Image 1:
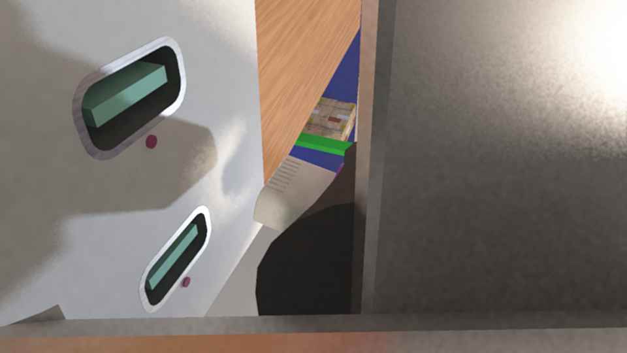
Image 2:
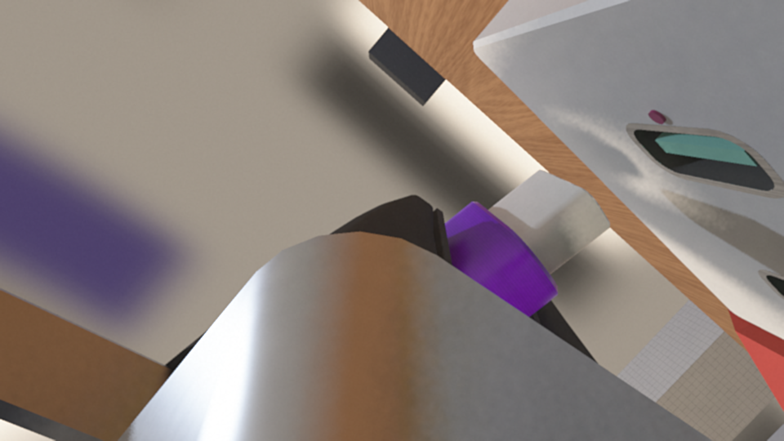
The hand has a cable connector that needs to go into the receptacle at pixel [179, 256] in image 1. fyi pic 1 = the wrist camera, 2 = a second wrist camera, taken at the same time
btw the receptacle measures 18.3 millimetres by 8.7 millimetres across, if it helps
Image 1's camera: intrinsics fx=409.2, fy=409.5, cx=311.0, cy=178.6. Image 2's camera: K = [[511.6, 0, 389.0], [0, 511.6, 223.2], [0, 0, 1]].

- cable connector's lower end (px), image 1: (271, 186)
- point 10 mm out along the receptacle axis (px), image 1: (229, 272)
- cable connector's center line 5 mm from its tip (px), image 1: (293, 194)
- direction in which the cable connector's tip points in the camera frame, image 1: [-0.93, -0.35, 0.12]
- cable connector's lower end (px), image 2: (572, 196)
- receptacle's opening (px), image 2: (695, 157)
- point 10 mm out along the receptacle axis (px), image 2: (635, 222)
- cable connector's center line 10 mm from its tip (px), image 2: (522, 235)
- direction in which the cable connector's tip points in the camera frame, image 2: [0.78, -0.63, -0.06]
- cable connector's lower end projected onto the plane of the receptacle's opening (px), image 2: (610, 154)
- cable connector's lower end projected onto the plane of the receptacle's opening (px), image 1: (233, 176)

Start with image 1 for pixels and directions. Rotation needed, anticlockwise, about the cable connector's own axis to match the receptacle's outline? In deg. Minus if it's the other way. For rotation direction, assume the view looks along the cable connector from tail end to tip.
5

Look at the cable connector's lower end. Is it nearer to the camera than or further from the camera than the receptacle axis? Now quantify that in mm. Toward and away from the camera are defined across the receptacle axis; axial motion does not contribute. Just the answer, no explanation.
12 mm further

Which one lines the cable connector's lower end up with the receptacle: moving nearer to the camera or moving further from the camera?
nearer

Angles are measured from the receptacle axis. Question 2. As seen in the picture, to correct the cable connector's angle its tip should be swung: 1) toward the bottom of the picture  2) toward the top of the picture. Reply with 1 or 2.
1

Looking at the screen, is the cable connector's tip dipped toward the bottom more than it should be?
No

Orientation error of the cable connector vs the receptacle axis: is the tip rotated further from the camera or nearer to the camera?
nearer

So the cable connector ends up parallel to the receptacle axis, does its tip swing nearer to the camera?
no

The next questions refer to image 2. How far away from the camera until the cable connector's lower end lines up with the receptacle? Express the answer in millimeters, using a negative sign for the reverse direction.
-19
